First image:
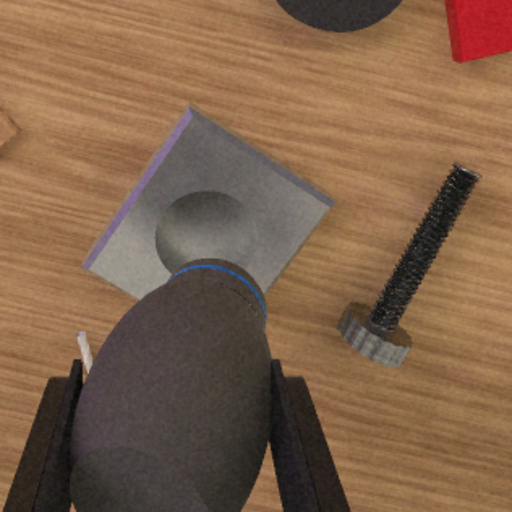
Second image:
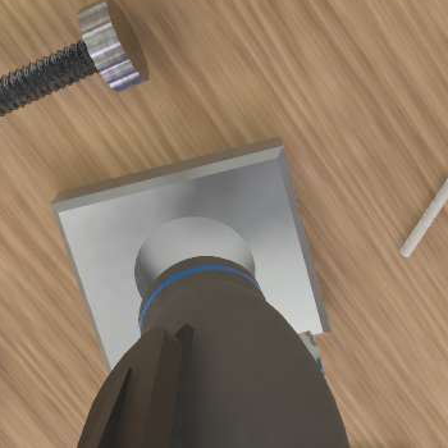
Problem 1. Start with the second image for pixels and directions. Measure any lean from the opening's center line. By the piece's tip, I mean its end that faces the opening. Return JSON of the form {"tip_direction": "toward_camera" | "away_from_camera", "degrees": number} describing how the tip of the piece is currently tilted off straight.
{"tip_direction": "toward_camera", "degrees": 6.1}
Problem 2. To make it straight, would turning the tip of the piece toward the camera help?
No
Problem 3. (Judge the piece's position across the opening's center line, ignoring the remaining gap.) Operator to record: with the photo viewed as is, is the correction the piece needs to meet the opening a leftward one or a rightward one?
Leftward
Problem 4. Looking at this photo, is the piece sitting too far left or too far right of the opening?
It's sitting too far right.
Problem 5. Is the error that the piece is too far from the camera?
No
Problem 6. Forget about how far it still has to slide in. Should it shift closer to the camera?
No
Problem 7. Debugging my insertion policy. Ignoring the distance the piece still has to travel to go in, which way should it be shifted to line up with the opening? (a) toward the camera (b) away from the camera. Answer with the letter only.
b
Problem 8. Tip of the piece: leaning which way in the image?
Left
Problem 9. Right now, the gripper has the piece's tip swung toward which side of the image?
Left
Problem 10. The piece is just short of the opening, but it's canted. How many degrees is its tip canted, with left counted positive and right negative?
+14.3°
